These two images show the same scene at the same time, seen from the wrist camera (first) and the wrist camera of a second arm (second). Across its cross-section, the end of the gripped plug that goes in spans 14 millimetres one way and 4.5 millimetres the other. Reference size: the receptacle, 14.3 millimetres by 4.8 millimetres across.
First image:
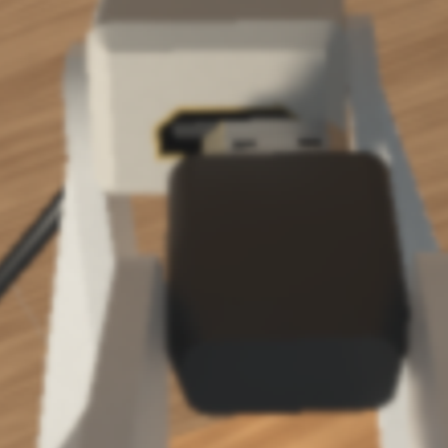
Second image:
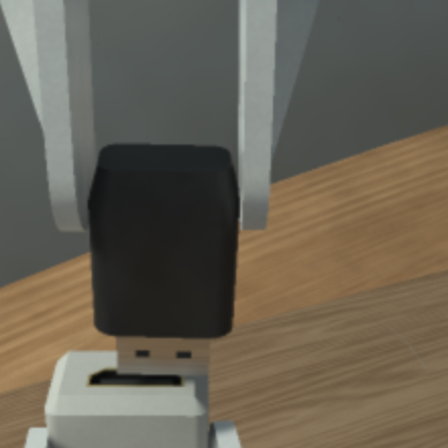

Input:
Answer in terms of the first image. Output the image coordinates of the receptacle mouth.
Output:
x=231, y=132
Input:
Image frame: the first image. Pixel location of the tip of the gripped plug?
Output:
x=275, y=138
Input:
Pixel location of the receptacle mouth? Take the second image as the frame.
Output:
x=135, y=377
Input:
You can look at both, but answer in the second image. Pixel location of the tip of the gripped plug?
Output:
x=163, y=366
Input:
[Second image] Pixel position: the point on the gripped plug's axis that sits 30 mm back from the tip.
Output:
x=164, y=197
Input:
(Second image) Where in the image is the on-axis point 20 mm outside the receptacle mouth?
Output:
x=131, y=260
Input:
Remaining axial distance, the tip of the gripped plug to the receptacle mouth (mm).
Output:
1.9 mm
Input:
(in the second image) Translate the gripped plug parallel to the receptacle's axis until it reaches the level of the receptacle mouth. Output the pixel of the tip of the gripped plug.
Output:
x=163, y=377
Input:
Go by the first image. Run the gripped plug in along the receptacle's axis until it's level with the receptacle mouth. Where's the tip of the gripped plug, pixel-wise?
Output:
x=275, y=131
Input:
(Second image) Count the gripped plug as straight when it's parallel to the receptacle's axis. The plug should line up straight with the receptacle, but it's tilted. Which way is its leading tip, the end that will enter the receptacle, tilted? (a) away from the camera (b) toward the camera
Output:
a
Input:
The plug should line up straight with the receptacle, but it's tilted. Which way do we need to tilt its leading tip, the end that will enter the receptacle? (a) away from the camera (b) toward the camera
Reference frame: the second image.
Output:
b
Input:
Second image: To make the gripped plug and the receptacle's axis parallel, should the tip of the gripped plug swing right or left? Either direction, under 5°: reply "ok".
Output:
ok
